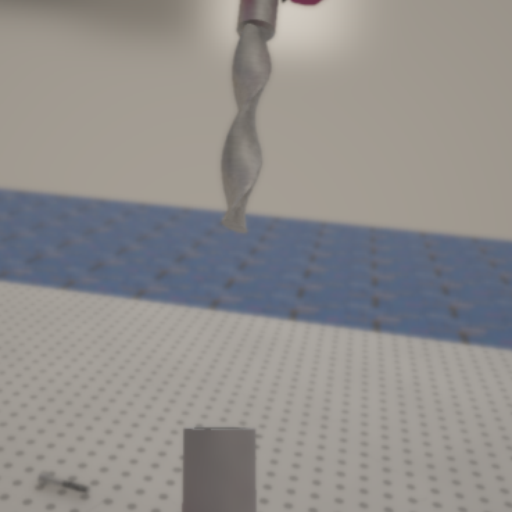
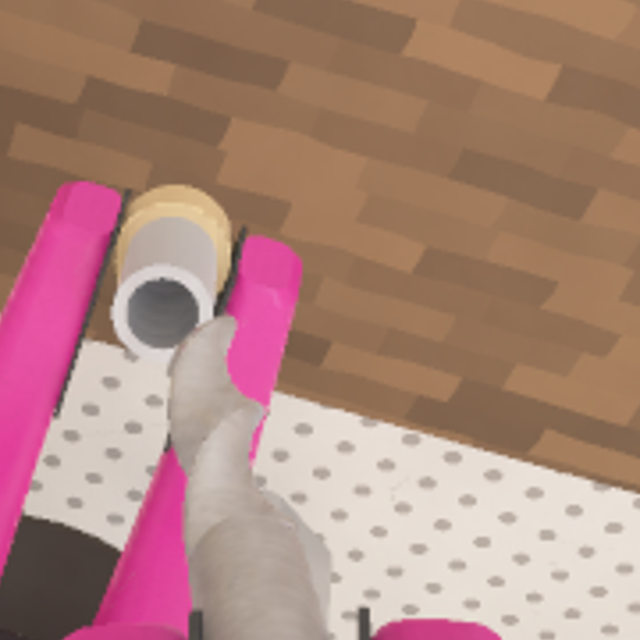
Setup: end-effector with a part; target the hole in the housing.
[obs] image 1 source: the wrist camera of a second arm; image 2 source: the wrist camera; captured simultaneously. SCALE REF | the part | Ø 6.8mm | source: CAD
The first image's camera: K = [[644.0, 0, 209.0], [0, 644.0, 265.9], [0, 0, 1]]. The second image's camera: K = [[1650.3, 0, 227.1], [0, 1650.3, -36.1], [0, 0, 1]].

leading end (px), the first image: (234, 227)
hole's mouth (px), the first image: (219, 428)
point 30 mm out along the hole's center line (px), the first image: (220, 214)
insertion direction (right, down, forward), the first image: [-0.01, 0.98, -0.20]
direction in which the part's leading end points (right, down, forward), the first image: [-0.11, 0.97, -0.23]
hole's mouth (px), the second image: (162, 313)
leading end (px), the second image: (202, 347)
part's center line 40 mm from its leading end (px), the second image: (257, 615)
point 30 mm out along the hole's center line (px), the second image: (140, 443)
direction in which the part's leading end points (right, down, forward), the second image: [-0.09, -0.13, 0.99]
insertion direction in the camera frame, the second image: [0.02, -0.13, 0.99]
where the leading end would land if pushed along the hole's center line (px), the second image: (213, 232)
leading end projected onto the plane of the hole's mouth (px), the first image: (234, 425)
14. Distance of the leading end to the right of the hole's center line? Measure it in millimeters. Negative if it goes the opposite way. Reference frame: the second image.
3.8
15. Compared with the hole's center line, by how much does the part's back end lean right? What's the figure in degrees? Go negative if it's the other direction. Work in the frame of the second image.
6
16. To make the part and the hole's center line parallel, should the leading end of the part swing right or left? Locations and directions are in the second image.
right
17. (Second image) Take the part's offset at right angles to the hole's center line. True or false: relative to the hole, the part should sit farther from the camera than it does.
True
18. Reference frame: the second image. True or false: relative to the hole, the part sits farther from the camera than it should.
False
